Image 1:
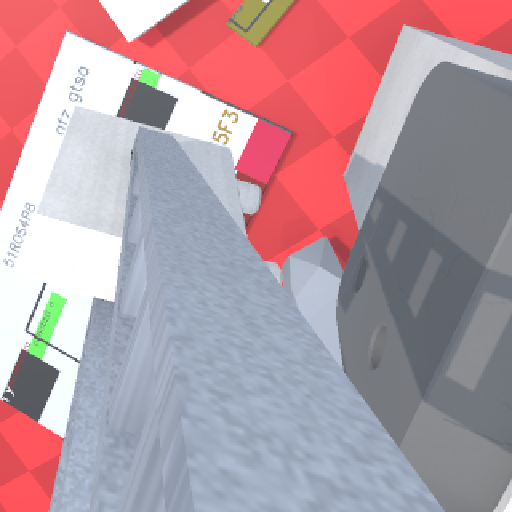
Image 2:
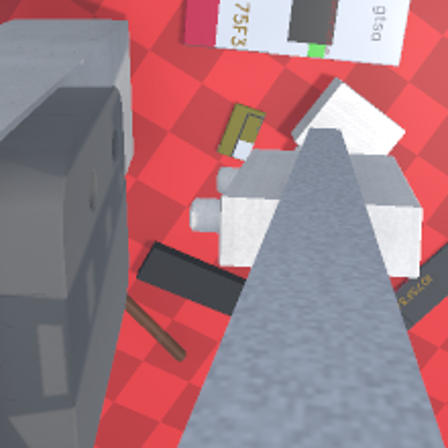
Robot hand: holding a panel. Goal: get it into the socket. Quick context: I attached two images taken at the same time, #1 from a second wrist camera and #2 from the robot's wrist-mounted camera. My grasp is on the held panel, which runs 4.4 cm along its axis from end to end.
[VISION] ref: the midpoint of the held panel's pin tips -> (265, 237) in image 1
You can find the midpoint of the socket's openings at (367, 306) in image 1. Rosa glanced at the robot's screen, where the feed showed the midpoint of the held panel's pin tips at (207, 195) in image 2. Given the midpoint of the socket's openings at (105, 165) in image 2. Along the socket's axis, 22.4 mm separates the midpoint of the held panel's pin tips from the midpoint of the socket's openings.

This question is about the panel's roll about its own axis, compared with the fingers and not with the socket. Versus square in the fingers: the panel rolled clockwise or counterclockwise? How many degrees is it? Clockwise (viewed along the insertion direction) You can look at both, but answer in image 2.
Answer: Clockwise, 9°
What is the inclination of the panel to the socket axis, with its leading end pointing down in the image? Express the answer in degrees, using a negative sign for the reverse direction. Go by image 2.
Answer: -5
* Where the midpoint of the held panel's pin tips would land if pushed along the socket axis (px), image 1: (382, 283)
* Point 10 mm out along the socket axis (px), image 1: (315, 286)
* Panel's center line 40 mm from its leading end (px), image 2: (384, 205)
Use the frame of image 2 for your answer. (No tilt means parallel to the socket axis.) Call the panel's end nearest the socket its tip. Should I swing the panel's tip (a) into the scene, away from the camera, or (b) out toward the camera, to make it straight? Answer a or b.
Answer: b
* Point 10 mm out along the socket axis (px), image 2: (151, 164)
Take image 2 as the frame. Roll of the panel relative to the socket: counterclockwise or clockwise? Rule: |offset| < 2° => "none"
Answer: Clockwise
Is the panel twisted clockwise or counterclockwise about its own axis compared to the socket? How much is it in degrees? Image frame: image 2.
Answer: Clockwise, 9°
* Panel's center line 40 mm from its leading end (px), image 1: (71, 183)
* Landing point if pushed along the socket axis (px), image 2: (104, 199)
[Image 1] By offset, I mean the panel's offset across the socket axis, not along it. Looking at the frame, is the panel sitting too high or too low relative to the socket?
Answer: Too high
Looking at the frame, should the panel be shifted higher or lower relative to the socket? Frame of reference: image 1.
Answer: Lower
